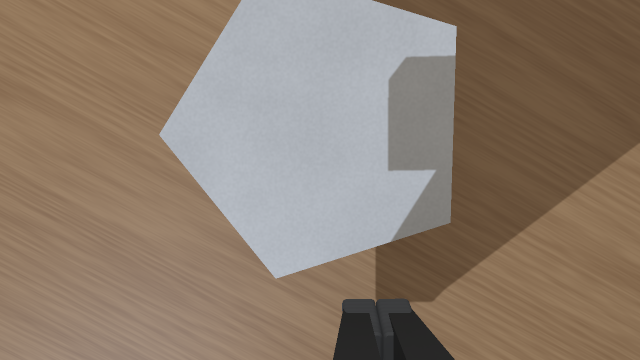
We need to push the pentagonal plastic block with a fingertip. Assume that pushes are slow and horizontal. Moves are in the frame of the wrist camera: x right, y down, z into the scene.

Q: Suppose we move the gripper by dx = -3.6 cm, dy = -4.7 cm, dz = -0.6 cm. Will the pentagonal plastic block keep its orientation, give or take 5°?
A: No.

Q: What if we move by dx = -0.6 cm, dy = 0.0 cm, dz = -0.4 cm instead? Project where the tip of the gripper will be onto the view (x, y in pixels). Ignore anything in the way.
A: (354, 340)
